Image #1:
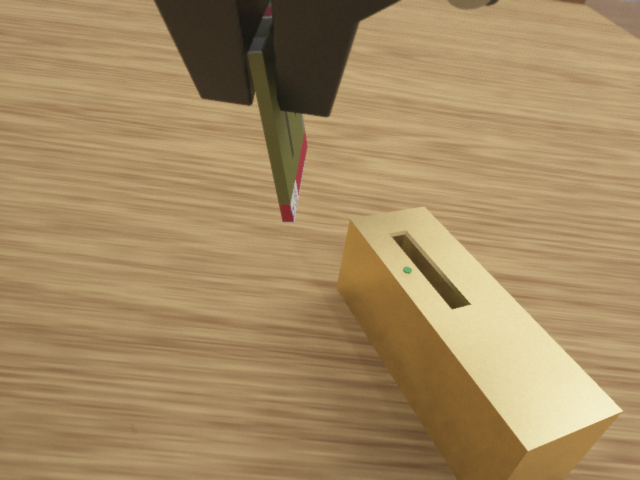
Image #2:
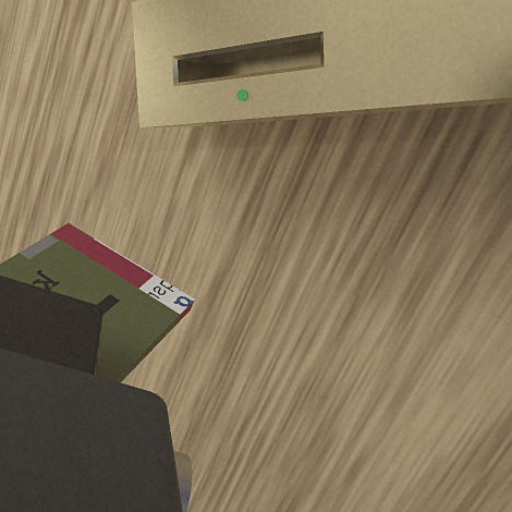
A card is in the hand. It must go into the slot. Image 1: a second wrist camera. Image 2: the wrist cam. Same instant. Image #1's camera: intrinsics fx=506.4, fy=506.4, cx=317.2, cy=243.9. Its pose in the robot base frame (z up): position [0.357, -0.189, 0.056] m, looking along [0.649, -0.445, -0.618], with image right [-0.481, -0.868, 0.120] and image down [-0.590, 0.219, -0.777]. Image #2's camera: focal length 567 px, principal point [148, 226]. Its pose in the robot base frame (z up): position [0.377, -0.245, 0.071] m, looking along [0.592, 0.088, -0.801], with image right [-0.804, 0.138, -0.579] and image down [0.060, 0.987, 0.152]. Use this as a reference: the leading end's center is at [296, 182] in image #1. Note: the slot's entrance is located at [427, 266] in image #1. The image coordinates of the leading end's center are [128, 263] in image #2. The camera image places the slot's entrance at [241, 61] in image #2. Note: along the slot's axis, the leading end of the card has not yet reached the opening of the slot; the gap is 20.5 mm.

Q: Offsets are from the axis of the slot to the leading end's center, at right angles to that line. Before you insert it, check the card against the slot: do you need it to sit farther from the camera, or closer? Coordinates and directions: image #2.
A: Closer
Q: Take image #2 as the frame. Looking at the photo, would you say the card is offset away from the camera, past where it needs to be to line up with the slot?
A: Yes
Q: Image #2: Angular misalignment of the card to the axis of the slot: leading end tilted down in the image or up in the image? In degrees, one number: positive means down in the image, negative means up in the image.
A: -14
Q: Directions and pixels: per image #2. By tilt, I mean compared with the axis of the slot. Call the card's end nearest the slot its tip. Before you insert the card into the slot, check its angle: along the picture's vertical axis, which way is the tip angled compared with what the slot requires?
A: Up
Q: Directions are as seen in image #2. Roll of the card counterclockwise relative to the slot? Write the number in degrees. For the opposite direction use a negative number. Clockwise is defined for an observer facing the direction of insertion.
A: -28
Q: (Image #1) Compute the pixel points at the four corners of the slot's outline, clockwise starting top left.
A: [392, 234], [405, 232], [467, 303], [452, 307]
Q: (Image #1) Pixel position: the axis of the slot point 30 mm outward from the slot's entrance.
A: [466, 151]
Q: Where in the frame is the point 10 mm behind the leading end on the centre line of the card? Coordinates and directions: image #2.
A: [88, 295]
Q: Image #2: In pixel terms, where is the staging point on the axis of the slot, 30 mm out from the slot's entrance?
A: [132, 41]
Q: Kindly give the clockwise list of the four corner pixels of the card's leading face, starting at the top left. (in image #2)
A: [69, 222], [195, 298], [191, 308], [67, 232]
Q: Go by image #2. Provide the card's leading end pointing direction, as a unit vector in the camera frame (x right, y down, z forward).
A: [0.54, -0.39, 0.75]
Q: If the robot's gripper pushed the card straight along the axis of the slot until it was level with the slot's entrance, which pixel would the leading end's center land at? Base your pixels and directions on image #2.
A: [196, 240]
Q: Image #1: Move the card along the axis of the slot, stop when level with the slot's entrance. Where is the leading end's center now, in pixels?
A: [287, 261]
